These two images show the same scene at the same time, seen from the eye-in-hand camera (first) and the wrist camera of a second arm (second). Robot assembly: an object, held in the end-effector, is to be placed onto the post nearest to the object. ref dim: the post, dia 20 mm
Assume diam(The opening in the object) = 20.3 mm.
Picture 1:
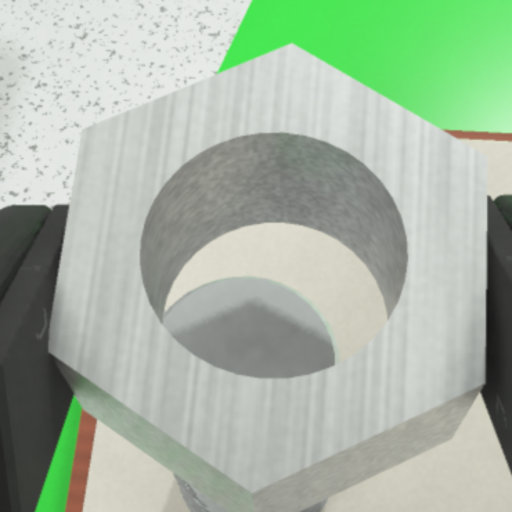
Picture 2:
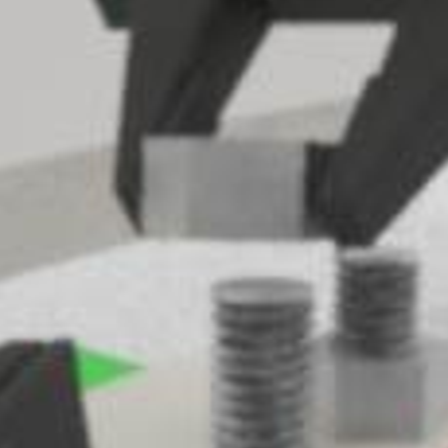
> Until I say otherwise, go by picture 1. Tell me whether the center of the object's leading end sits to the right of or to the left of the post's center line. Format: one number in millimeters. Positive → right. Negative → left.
3.4
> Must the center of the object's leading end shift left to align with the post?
Yes
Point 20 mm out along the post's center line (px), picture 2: (265, 172)
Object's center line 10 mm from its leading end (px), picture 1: (274, 284)
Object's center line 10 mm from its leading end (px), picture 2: (247, 180)
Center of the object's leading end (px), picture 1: (274, 325)
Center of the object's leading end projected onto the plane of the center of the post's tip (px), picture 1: (277, 360)
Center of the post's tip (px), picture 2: (263, 284)
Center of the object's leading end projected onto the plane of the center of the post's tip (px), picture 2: (245, 283)
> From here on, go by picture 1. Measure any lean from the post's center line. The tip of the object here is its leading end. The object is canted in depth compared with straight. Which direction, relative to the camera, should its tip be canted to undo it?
Toward the camera
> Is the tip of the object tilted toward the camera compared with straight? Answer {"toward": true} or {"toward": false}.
{"toward": false}
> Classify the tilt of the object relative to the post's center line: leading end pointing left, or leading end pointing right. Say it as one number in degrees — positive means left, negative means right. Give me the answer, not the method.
1
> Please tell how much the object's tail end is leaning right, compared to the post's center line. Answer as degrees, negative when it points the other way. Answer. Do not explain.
1
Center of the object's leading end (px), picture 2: (245, 236)
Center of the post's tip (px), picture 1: (241, 362)
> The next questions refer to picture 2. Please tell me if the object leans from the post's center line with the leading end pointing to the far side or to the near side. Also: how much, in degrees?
4° to the near side
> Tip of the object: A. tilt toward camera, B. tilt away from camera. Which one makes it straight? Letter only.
B
